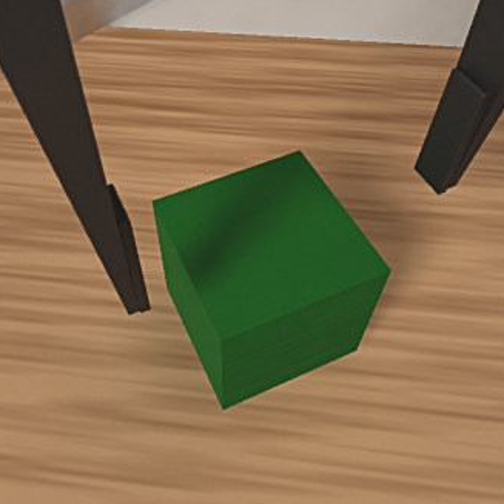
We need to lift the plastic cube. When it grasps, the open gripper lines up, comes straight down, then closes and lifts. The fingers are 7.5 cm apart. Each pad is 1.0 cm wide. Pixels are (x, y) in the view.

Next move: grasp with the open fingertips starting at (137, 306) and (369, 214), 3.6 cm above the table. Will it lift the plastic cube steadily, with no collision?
Yes
